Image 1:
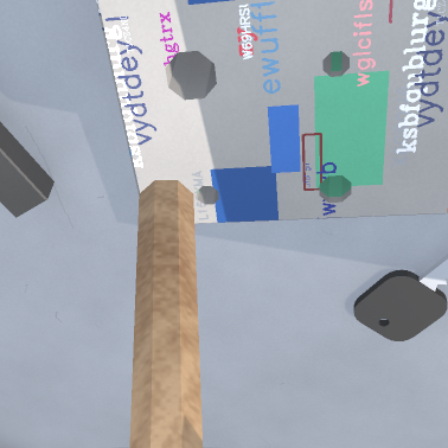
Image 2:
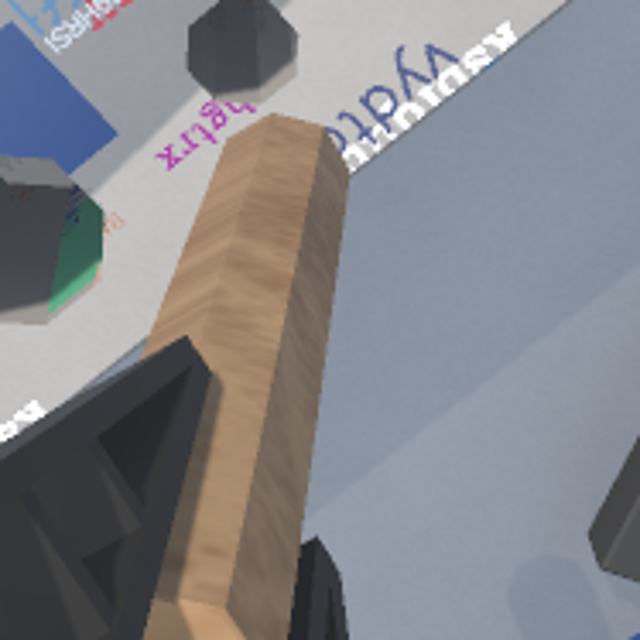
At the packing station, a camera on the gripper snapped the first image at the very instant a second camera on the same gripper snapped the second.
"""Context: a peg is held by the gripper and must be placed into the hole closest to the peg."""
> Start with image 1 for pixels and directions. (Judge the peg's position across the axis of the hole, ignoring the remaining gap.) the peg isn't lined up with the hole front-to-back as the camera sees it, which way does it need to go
forward, toward the camera
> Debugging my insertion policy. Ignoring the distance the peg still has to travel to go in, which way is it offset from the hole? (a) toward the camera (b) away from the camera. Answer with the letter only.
b
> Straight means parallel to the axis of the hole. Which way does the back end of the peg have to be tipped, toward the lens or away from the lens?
Away from the lens
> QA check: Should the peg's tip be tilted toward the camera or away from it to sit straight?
The tip should be tilted 3° toward the camera.
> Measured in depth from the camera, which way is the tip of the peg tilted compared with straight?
Away from the camera
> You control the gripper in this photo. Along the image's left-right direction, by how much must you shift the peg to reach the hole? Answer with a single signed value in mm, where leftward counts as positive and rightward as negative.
+1.1 mm
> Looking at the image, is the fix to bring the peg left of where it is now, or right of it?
The fix is to bring it left.
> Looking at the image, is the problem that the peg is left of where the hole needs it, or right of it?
It's right of it.
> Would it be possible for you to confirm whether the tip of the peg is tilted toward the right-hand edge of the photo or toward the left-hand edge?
It is tilted toward the left-hand edge.
